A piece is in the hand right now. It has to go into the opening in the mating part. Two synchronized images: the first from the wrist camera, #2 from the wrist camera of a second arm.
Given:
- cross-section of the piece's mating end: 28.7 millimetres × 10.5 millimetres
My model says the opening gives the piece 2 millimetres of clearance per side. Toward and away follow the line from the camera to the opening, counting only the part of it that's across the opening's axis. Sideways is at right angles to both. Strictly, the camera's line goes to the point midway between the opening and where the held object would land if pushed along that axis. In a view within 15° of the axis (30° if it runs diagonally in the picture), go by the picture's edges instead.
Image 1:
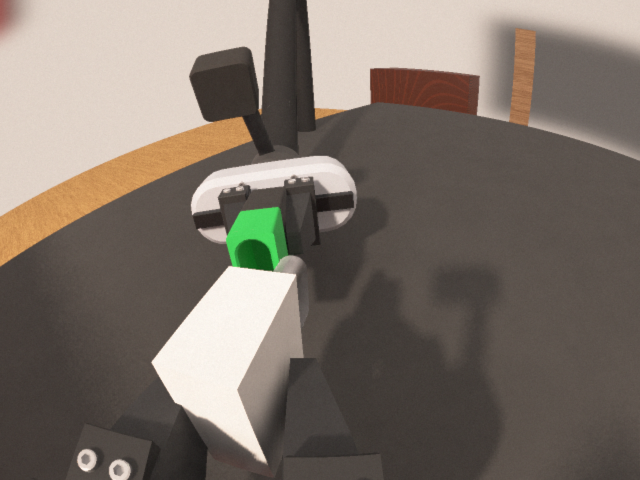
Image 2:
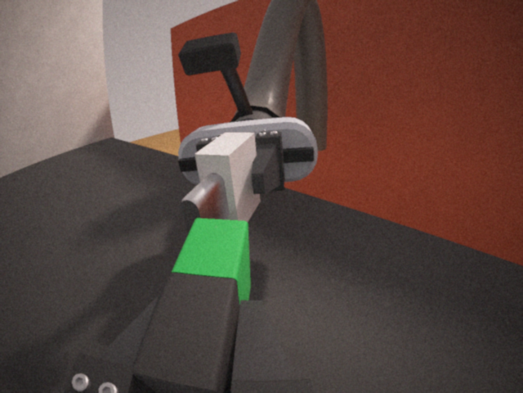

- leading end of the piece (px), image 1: (295, 286)
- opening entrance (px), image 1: (257, 274)
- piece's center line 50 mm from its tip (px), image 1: (242, 394)
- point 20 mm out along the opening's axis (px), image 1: (250, 303)
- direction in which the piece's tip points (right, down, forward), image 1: [0.22, -0.46, 0.86]
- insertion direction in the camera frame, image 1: [-0.02, -0.46, 0.89]
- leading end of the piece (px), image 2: (193, 224)
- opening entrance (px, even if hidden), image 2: (224, 256)
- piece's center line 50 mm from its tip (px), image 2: (235, 177)
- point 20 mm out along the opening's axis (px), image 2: (232, 227)
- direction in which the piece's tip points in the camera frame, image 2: [-0.31, 0.50, -0.81]
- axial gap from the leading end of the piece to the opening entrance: 16.0 mm
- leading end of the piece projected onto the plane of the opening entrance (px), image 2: (183, 247)
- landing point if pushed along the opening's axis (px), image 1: (297, 264)

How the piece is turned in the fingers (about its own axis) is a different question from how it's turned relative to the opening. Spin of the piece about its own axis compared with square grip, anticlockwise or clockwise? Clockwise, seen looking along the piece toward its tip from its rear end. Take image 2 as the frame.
anticlockwise

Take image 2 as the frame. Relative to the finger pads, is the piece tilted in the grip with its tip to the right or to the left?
left

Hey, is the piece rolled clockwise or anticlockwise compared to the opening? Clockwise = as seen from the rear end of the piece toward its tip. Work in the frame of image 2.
clockwise

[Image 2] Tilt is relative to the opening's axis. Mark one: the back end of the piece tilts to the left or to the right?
right

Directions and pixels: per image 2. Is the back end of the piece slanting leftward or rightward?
It slants rightward.

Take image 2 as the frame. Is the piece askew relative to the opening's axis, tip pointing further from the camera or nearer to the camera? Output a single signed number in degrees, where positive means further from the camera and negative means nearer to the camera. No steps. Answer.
6

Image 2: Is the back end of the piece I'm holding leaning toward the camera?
Yes.

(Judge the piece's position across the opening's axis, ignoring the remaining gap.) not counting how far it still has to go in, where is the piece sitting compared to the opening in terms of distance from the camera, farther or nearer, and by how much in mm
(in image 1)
nearer, 8.8 mm

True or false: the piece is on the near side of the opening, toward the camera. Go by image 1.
True
